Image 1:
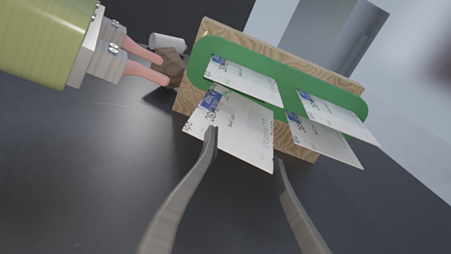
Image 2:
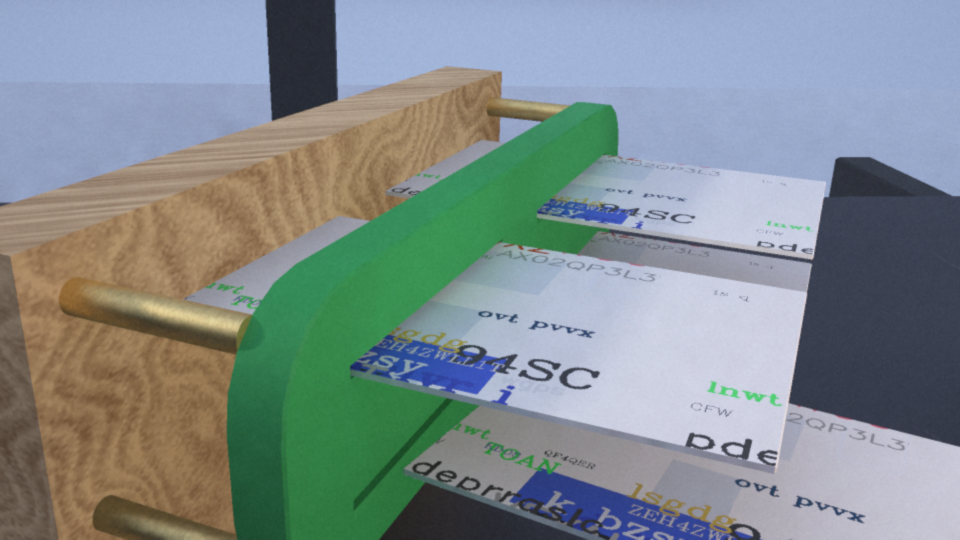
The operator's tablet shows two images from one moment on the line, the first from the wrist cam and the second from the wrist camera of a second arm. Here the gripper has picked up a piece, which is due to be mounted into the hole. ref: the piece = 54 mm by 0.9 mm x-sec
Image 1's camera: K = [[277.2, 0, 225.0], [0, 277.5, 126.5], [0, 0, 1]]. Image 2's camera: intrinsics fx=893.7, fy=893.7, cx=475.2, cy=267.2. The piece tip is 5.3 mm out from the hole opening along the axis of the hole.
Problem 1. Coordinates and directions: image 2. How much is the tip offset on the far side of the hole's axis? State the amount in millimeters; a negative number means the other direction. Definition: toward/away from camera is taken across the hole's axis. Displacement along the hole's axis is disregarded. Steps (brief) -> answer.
Image 2: tip at (489, 398), hole at (440, 413)
Image 1: tip at (243, 97), hole at (234, 90)
Let g be the gap along the axis, d the offset away from image 2's camera, and s the offset downward in image 2
s ≈ -4.1 mm
In image 2 it looks 7.5 mm out along the axis: 0.94 g + 0.35 d + 0.01 s = 7.5
In image 1 it looks 7.8 mm across the axis (right is positive): 0.64 d - 0.77 s = 7.8
Solving: g = 5.3 mm, d = 7.3 mm
Final answer: 7.3
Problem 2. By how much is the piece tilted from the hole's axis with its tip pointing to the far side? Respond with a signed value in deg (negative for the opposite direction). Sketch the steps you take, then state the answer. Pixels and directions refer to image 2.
If it were straight, the piece would be seen about 72° from end-on
It's seen about 67° from end-on
Its back end leans 72 - 67 = 5° to the near side, so its tip points to the far side
Final answer: 5
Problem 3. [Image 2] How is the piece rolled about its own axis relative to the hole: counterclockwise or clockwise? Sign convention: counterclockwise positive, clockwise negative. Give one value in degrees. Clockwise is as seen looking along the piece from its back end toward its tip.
-3
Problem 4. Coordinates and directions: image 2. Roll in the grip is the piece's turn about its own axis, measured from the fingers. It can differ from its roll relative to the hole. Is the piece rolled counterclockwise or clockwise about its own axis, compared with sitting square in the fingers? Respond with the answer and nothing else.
counterclockwise
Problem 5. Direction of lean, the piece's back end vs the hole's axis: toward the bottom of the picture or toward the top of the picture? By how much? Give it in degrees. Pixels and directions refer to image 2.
3° down
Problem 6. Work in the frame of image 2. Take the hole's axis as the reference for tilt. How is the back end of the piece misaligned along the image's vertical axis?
Tilted down
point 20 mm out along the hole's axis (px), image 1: (233, 100)
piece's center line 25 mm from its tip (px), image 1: (240, 108)
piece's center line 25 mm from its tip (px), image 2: (631, 440)
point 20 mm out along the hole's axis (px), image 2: (558, 441)
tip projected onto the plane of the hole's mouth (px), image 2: (460, 392)
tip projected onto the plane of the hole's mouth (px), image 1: (243, 94)
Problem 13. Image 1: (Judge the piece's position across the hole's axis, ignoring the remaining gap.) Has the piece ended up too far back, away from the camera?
Yes
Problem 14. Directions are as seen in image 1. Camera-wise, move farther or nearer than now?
Nearer
